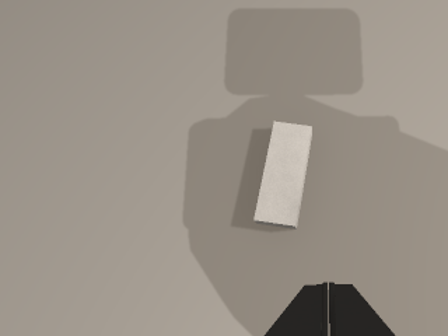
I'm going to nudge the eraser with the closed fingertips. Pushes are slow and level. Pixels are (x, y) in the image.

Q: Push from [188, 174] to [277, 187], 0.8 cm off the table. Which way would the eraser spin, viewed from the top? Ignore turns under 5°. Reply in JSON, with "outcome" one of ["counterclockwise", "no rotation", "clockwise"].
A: {"outcome": "counterclockwise"}
